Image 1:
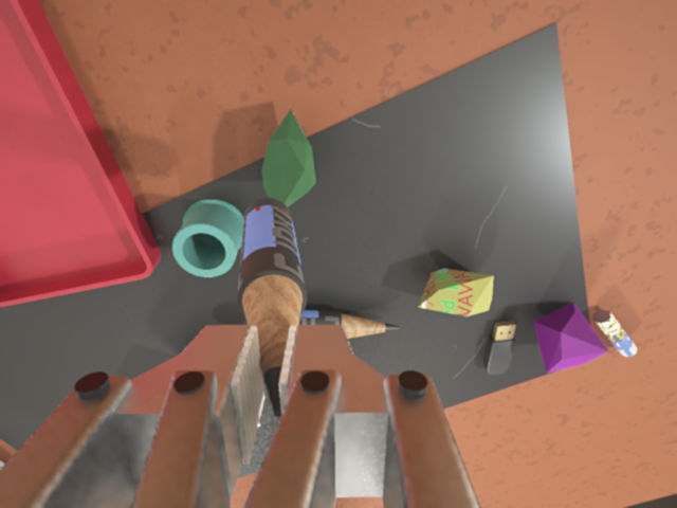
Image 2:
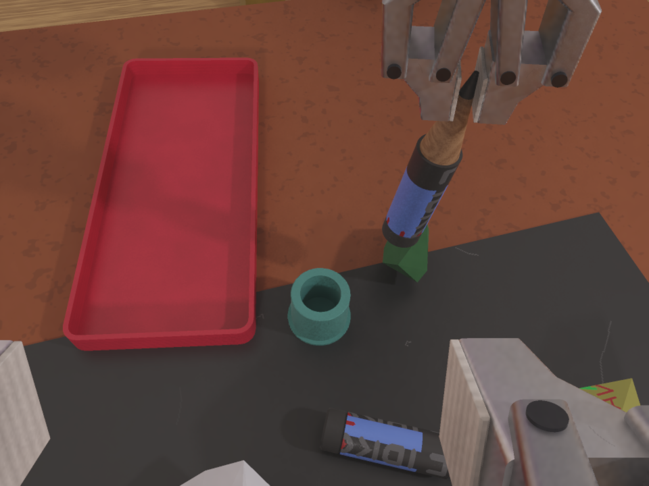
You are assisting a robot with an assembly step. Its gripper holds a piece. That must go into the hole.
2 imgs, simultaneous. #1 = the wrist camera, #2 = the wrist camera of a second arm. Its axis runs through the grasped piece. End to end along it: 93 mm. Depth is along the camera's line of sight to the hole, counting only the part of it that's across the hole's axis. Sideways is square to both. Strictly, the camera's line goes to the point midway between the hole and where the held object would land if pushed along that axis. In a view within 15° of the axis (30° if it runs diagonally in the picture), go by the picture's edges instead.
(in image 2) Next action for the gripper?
Tilt the piece's back end 6.2° left, pivoting on its leading end. Shift the piece 3.23 cm left and 2.83 cm closer to the camera. Then slide it straight in.
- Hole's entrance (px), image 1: [204, 251]
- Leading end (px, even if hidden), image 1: [267, 218]
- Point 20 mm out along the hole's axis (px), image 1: [193, 274]
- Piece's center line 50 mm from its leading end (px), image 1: [271, 287]
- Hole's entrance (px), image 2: [320, 293]
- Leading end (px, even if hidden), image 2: [400, 232]
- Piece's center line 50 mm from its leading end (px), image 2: [434, 161]
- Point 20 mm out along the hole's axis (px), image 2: [322, 273]
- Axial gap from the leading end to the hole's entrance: 2.23 cm
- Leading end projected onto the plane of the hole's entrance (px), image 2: [393, 257]
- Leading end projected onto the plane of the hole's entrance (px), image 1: [272, 198]
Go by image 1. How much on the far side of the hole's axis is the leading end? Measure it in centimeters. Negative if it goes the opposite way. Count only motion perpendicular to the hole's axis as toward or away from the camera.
-3.79
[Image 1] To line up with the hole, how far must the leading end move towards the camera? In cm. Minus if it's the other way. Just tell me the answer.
-3.79
